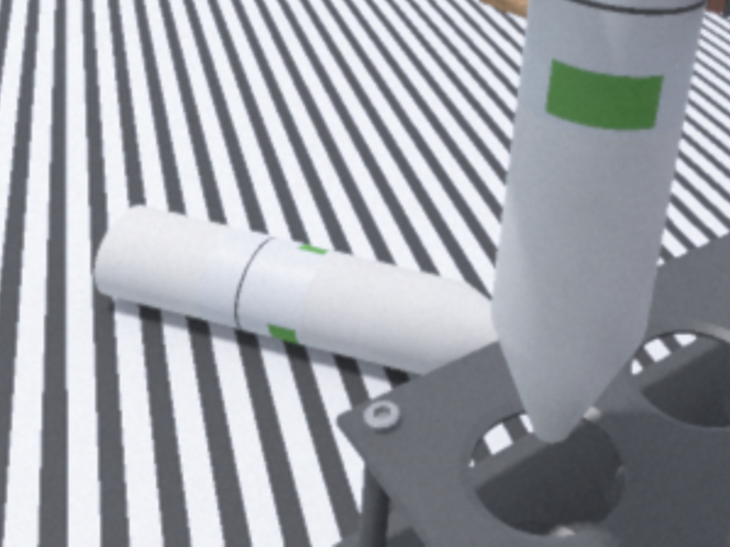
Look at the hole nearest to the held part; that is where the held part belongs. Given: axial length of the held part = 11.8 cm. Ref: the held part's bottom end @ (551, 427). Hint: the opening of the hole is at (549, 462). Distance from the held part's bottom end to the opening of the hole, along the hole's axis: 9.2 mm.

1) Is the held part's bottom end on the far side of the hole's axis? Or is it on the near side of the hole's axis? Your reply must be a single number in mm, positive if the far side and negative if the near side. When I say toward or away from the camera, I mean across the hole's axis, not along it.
-2.2

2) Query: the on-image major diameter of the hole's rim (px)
157

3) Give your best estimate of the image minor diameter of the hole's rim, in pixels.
126

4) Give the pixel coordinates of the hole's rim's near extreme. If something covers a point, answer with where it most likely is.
(540, 530)

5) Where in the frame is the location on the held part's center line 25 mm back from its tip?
(571, 297)

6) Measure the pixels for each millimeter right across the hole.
6.0

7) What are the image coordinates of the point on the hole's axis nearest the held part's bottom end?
(555, 418)

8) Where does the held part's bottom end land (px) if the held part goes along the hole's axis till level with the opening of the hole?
(544, 472)
